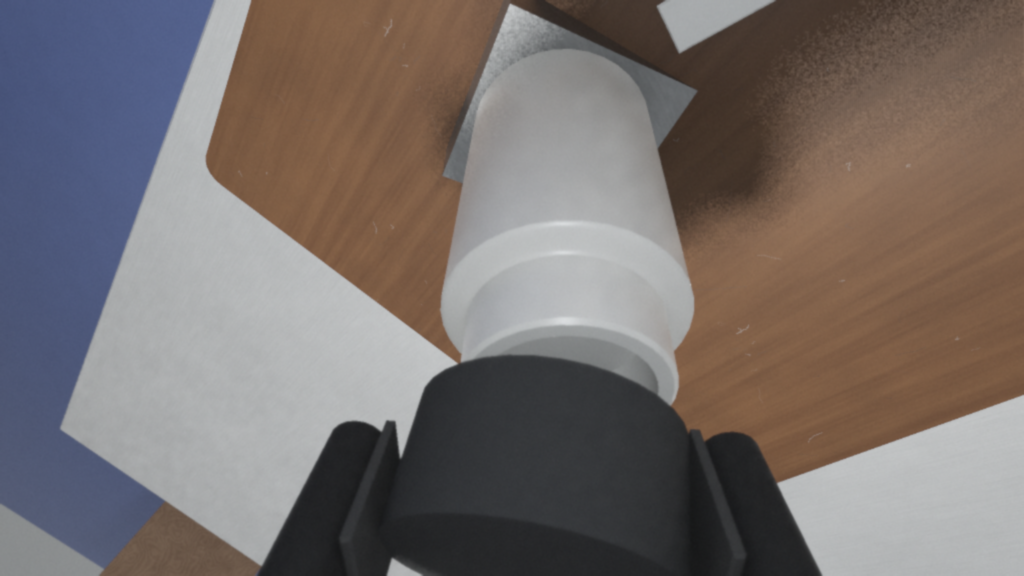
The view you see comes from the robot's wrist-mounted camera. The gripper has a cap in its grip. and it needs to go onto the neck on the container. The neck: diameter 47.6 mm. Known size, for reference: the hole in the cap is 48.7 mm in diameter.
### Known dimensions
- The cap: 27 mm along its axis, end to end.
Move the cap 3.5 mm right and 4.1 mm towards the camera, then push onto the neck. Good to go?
Not yet. That move goes the wrong way. Tilt the cap's rear end 8 deg right and 4 deg towards the camera, pivoting on its leading end. Move the cap 3.5 mm right and 4.1 mm away from the camera. Then push it straight on.

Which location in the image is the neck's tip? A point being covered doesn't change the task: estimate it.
[566, 394]

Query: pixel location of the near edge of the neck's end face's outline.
[567, 324]

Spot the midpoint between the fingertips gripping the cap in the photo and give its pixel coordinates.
[539, 470]

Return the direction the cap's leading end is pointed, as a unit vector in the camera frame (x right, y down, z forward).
[0.18, -0.75, 0.63]

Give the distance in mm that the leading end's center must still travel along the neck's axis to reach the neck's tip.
11.5 mm

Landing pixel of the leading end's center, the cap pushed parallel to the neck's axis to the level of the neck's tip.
[550, 383]

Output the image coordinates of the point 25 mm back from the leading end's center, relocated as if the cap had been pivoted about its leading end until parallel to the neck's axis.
[549, 562]

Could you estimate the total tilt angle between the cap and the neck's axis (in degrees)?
9 deg
